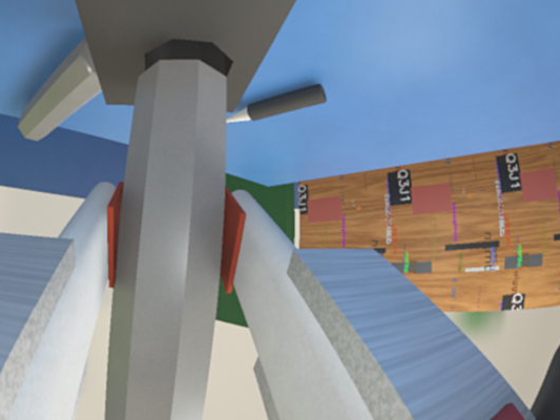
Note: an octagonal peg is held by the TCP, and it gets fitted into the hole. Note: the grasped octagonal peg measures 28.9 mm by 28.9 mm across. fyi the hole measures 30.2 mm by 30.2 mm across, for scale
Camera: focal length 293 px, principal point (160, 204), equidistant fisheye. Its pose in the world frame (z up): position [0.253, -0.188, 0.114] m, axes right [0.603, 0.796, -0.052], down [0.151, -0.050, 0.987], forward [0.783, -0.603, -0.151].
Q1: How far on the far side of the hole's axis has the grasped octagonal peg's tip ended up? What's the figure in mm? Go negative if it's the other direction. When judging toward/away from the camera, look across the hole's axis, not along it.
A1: 0.2
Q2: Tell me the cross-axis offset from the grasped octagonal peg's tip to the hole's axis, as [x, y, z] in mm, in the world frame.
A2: [0.6, 1.2, 0.0]
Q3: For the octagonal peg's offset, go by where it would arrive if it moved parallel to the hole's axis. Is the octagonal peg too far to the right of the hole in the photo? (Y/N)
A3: N
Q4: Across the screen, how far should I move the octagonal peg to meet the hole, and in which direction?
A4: 1.4 mm to the right
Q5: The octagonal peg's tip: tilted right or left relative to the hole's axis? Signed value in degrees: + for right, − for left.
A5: 2.0
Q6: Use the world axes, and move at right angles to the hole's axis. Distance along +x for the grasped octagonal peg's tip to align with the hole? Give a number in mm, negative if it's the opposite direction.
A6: 0.6
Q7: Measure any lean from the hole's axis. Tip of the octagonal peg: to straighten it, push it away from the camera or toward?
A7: Toward
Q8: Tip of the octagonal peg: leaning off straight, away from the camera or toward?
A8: Away
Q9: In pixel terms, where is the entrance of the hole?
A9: (187, 67)
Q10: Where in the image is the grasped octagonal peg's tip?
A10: (183, 83)
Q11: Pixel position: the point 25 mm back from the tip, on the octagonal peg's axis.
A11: (178, 149)
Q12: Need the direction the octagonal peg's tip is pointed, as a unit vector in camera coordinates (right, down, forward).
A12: [0.09, -0.98, 0.18]
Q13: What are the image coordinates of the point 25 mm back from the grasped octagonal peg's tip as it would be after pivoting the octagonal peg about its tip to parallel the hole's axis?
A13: (181, 150)
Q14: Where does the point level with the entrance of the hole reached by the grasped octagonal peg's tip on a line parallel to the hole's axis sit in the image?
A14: (183, 67)
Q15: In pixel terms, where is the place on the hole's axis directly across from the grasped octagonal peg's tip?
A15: (187, 83)
